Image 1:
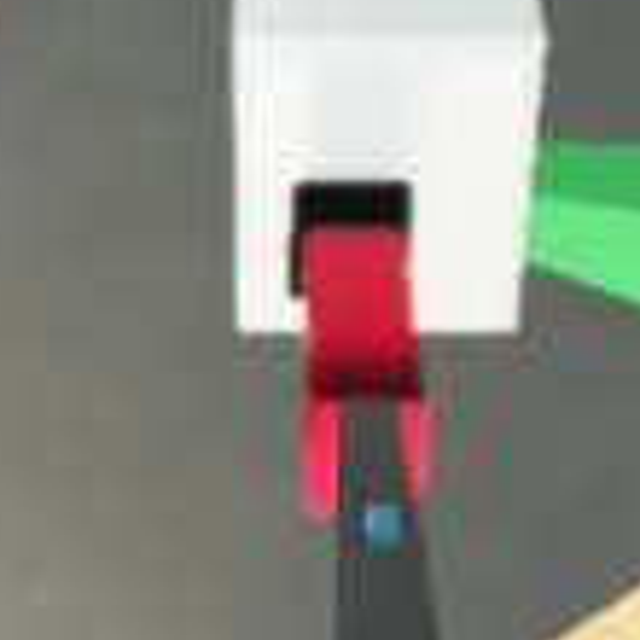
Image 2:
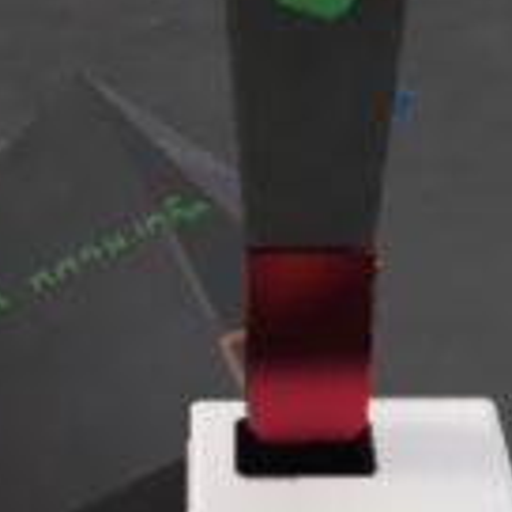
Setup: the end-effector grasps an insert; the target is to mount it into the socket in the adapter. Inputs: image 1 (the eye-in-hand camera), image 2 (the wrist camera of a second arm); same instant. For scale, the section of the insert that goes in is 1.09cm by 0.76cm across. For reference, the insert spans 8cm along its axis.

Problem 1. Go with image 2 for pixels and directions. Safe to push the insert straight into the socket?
Yes. It's lined up and straight, so slide it straight in.
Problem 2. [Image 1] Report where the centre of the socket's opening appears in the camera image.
(349,242)
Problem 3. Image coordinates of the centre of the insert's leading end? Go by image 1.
(351,266)
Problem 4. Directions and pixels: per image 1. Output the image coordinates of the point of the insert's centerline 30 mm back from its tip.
(376,579)
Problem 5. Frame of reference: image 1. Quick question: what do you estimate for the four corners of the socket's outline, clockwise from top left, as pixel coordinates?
(293,182), (412,181), (404,299), (289,300)
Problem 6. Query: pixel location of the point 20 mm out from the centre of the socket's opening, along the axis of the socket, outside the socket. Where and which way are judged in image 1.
(365,436)
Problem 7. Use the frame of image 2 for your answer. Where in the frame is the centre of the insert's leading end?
(304,422)
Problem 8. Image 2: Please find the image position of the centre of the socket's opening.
(304,446)
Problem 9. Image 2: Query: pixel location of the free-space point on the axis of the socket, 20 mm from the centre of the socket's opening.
(308,254)
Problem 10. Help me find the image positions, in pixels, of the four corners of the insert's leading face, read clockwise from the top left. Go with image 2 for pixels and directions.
(258,404), (347,403), (352,440), (260,441)
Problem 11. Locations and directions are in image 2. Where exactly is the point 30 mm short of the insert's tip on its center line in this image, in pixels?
(311,119)
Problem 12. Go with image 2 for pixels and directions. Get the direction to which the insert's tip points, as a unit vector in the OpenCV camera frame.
[0.00, 0.89, 0.46]
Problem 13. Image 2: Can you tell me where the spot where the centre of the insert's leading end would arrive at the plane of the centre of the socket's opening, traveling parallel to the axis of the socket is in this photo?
(304,446)
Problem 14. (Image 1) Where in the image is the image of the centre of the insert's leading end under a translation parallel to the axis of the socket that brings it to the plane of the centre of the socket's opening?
(349,242)
